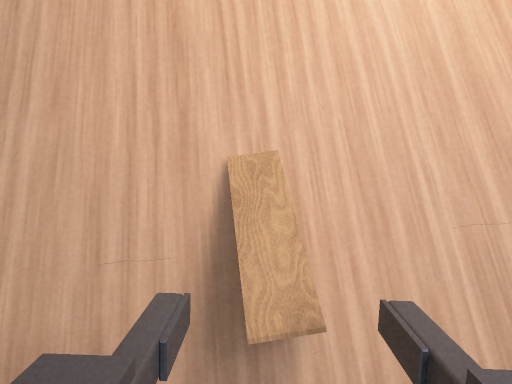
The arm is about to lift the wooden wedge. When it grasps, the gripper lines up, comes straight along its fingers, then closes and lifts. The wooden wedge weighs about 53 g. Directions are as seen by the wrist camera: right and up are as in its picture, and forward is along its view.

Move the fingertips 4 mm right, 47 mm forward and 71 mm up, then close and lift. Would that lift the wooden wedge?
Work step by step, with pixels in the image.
Open fingertips: (218, 128) and (350, 131)
Their height above the table: 53 mm
Way in: clear.
Between the pads: nothing. They close 48 mm to the side of it.
Answer: No

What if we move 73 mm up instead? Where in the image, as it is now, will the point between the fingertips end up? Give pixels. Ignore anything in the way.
(284, 97)

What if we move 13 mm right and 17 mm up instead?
(323, 262)
